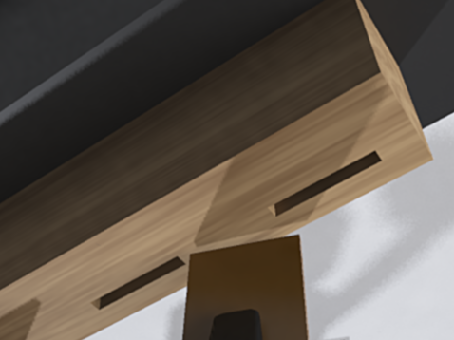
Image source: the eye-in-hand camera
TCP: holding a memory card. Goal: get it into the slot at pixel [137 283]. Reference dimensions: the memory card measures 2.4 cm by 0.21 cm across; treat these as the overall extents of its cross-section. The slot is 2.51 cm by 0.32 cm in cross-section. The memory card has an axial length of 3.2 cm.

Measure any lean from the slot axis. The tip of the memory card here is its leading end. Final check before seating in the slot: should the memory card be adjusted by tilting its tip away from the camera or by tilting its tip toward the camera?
It should be adjusted by tilting its tip 3.9° toward the camera.
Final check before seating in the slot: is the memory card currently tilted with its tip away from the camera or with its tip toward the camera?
It is tilted with its tip 3.9° away from the camera.
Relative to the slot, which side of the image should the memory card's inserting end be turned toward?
Left
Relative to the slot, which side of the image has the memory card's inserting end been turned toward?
Right
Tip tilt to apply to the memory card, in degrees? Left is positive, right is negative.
+3.9°
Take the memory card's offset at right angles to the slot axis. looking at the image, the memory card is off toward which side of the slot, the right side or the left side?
the right side
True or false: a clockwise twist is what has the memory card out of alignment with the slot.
True
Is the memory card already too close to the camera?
Yes
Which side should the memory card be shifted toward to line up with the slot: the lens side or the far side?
the far side
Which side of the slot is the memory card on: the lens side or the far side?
the lens side
